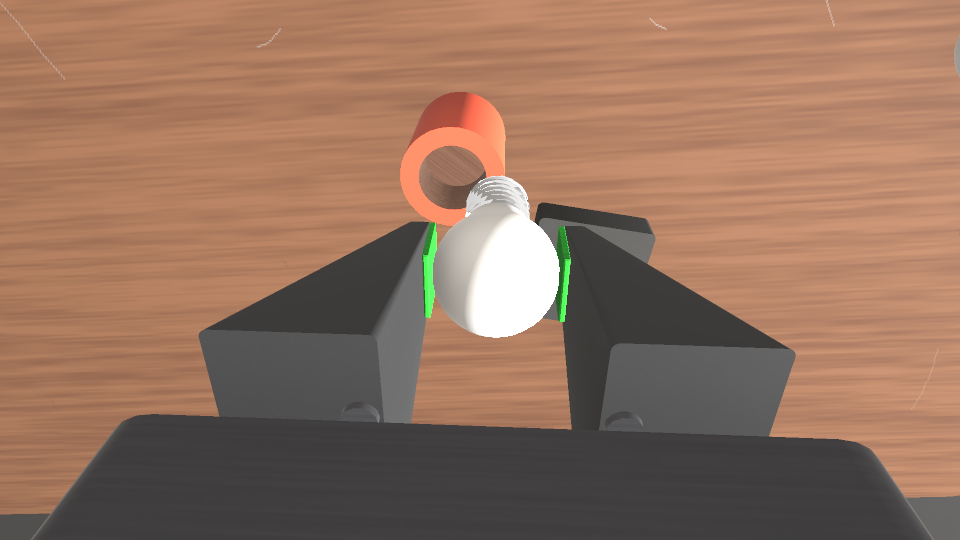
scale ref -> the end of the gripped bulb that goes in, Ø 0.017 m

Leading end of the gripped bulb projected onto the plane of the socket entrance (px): (498, 201)
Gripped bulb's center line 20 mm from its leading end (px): (496, 239)
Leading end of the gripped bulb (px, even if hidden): (498, 203)
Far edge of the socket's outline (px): (449, 209)
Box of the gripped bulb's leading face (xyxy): [469, 176, 526, 228]
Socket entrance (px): (452, 178)
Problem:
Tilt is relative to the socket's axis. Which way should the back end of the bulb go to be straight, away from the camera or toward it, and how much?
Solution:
Toward the camera, 2 degrees.
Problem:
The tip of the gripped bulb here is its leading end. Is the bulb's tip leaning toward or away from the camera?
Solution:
It's leaning toward the camera.
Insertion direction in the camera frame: [0.04, -0.50, 0.87]
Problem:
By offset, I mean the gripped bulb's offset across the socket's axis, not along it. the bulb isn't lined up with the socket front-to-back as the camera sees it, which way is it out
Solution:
back, away from the camera
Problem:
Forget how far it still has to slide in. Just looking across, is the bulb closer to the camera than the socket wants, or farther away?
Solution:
farther away
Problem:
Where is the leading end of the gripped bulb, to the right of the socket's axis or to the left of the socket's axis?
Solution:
Right
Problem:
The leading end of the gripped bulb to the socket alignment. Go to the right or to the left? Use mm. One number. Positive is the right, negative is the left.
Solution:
-12.9
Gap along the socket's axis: 1.4 mm
